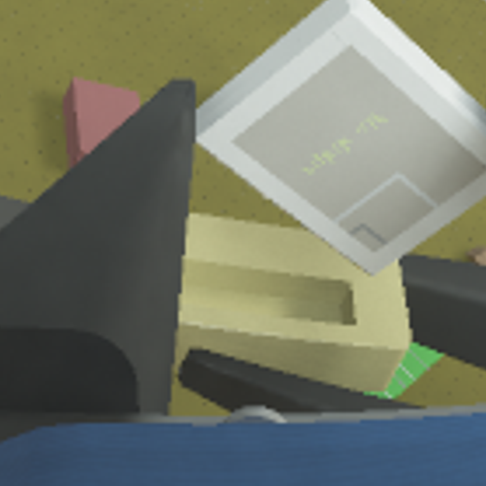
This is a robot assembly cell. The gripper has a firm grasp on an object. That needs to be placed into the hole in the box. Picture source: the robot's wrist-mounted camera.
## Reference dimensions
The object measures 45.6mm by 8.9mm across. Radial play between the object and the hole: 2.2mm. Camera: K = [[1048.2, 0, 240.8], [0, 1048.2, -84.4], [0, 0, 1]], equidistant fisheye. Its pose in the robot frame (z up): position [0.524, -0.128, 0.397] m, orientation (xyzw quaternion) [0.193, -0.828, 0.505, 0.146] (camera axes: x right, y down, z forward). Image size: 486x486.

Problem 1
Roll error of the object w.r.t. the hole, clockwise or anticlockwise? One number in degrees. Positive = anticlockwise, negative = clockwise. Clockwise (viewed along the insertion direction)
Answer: -1
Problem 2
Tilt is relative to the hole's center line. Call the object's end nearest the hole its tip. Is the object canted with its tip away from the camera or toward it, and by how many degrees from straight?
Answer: Tip toward the camera, 11°
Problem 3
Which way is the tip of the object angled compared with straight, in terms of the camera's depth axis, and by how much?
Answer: Toward the camera, 11°
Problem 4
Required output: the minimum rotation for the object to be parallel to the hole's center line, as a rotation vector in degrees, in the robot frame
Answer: [-8, 32, 2]
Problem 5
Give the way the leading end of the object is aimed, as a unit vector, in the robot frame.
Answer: [0.31, 0.14, -0.94]
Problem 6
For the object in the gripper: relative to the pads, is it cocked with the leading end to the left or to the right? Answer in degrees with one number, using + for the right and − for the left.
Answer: -46
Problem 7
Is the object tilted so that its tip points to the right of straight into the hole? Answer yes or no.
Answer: no
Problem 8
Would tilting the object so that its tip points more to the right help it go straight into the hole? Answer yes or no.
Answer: yes
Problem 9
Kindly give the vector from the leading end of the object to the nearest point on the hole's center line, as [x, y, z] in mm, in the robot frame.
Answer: [1.2, -14.9, -0.3]
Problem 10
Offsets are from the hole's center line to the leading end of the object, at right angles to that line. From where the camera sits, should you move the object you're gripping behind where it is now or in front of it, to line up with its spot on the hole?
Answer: Behind
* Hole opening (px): (241, 288)
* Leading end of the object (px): (283, 199)
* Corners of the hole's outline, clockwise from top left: (127, 248), (351, 281), (356, 326), (123, 294)
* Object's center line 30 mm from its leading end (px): (411, 101)
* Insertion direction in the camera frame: [-0.22, 0.87, 0.45]
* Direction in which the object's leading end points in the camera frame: [-0.71, 0.64, 0.28]
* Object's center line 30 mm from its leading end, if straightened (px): (327, 67)
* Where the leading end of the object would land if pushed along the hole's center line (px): (234, 340)
